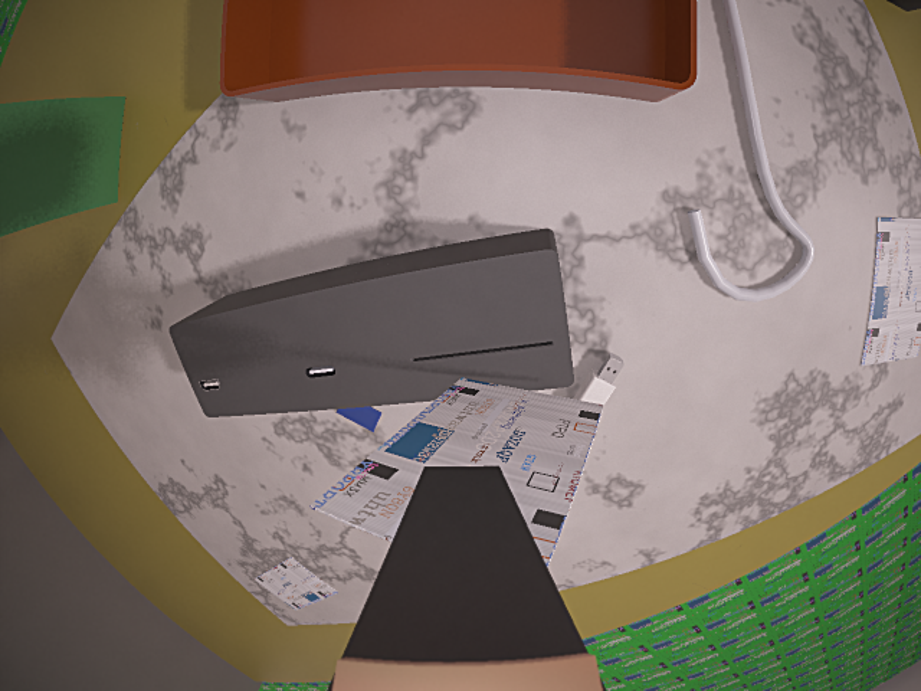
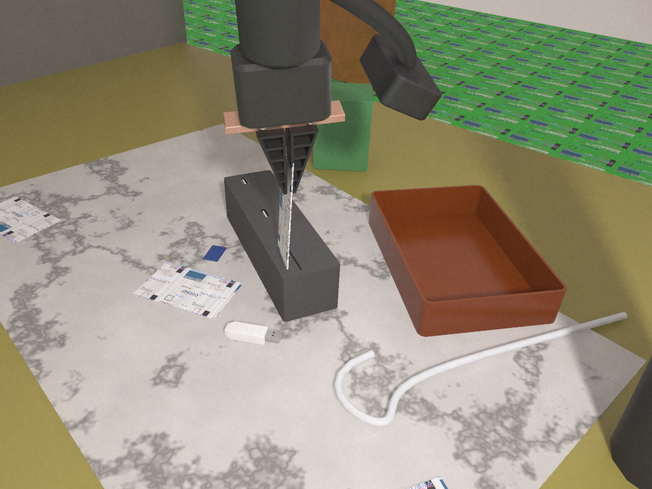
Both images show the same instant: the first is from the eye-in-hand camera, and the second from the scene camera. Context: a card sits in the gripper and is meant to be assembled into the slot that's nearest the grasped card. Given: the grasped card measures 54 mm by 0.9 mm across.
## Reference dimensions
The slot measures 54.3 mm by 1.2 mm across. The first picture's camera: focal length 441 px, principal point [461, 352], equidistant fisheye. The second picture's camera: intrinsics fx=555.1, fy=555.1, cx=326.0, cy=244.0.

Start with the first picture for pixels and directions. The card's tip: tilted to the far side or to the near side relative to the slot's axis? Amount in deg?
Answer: 4° to the far side
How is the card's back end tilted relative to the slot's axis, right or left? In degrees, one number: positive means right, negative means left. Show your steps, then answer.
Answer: Tip at [530, 391]
50 mm back along its center line: [477, 462]
If it were straight, that would be at [522, 484]
The difference has a component of 48.5 px left
At about 3.76 px/mm, that's 48.5 / 3.76 = 12.9 mm
Its back end leans asin(12.9 / 50) = 15° that way, so its tip points right
Final answer: -15
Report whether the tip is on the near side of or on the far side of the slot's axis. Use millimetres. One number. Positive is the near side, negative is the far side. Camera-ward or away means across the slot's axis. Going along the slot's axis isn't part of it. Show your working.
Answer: The first picture: tip at [530, 391], slot at [479, 352]
The second picture: tip at [282, 257], slot at [290, 252]
Let g be the gap along the axis, d the offset away from the first picture's camera, and s the offset to the right in the first picture
s ≈ 20.9 mm
In the first picture it looks 8.0 mm out along the axis: 0.44 g + 0.89 d - 0.13 s = 8.0
In the second picture it looks -4.2 mm out along the axis: 0.81 g - 0.02 d - 0.59 s = -4.2
Solving: g = 10.2 mm, d = 7.0 mm
Final answer: -7.0
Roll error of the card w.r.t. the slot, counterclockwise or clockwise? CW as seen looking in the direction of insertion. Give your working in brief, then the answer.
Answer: Across its tip, its midline runs from [465, 379] to [599, 404]
Matched to the slot, that would run from [466, 392] to [600, 391]
So it's rolled about 12° clockwise
Final answer: clockwise
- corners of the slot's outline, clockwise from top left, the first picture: [414, 358], [548, 342], [549, 345], [415, 361]
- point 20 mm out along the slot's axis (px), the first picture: [471, 377]
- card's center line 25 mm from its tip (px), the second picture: [283, 229]
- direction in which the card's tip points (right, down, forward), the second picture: [-0.07, 0.94, 0.34]
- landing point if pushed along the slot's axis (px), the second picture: [282, 266]
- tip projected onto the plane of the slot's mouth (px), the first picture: [531, 378]
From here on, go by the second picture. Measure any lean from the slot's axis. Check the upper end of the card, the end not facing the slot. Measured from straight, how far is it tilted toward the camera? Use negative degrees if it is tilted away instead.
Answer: -15°
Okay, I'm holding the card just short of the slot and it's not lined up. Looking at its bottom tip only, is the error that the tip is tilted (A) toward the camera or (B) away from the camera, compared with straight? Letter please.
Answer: A
